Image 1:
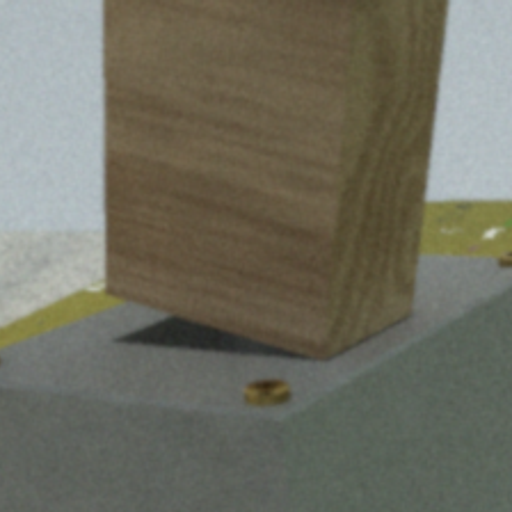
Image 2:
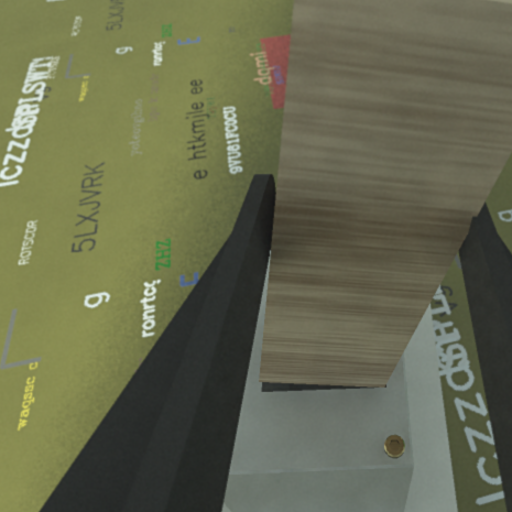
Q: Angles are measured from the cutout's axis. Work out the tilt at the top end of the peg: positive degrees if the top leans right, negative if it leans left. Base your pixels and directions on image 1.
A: +8.6°
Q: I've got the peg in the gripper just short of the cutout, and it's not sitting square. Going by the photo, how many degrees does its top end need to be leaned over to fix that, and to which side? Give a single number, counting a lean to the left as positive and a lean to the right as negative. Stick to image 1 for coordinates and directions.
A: 8.6°
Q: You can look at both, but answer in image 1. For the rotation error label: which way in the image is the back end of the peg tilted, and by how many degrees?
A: Right, 8.6°
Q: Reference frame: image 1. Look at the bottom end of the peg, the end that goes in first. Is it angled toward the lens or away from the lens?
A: away
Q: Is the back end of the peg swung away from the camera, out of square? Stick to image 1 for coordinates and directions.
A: No
